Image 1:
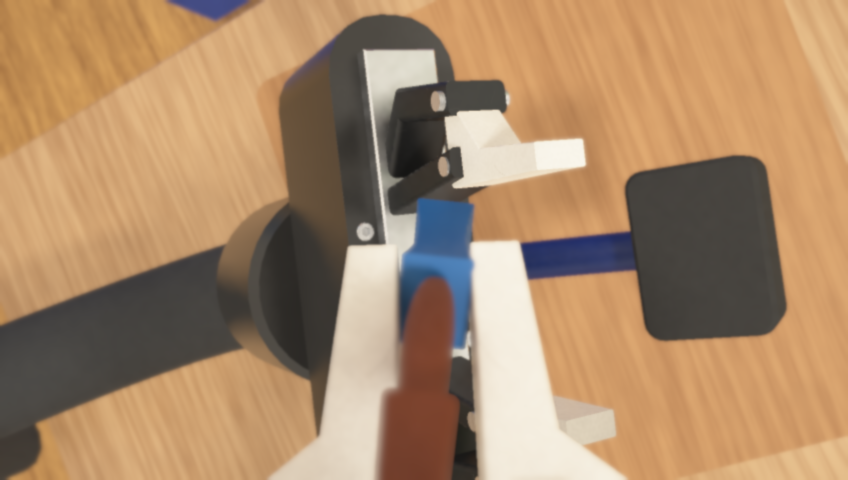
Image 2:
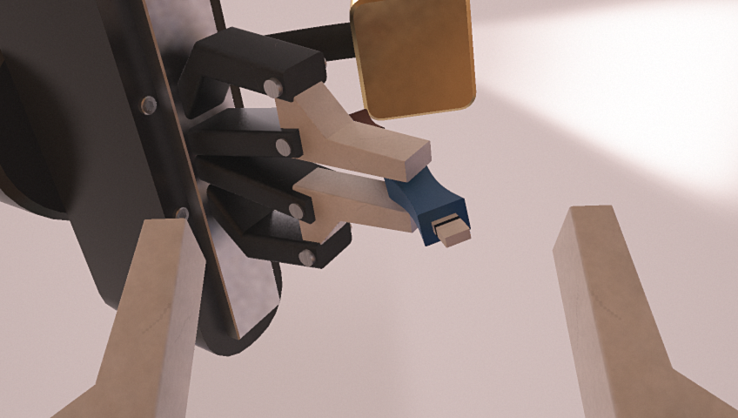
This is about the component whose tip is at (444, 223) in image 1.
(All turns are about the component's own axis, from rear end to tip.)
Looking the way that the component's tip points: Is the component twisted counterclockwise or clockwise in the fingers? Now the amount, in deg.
7° clockwise
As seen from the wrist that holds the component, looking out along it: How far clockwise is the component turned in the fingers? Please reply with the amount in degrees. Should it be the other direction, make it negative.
+7
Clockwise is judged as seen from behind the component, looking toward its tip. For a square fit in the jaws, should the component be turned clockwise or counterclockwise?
counterclockwise
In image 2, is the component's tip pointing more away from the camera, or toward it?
toward
